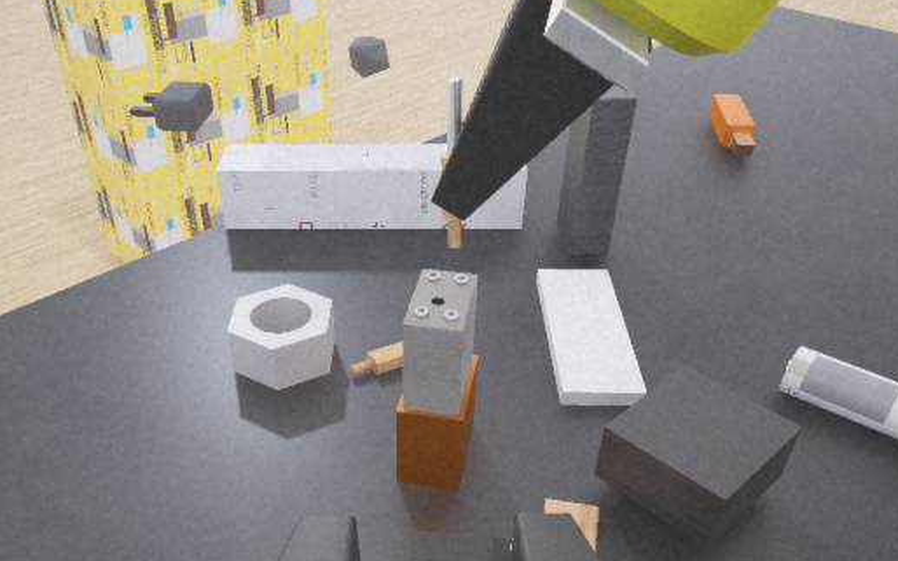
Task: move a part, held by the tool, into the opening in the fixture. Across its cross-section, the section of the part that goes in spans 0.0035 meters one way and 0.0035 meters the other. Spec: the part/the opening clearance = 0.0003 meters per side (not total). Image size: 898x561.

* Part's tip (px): [454, 246]
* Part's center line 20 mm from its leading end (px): [454, 176]
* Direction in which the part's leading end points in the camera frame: [0.04, 0.88, 0.48]
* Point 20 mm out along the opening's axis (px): [439, 243]
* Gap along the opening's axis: 19 mm
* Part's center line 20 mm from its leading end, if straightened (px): [457, 181]
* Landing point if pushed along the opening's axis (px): [452, 301]

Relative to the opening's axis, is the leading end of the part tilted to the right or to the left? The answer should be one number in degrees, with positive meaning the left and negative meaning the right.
-2

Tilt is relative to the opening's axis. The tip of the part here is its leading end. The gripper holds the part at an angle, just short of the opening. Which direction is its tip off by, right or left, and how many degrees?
Right, 2 degrees

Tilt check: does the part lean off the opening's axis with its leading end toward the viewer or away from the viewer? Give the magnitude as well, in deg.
13° toward

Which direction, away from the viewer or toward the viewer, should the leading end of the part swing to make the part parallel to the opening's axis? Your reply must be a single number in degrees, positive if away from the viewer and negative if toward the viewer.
13
